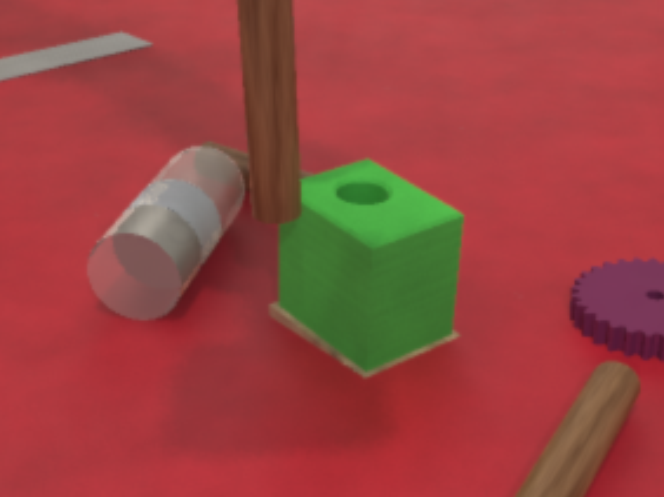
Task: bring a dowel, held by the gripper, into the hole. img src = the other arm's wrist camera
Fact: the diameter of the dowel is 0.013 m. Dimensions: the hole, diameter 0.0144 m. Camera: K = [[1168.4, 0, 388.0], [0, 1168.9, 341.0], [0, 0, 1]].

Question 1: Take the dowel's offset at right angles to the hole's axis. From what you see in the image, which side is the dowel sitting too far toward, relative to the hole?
The left

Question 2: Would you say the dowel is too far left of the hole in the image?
Yes

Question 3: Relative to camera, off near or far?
Near

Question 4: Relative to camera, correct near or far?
Far

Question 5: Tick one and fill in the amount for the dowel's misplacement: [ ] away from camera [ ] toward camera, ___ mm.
Toward camera, 14.5 mm

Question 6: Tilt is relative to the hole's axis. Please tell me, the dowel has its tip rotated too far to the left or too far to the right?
Too far to the right.
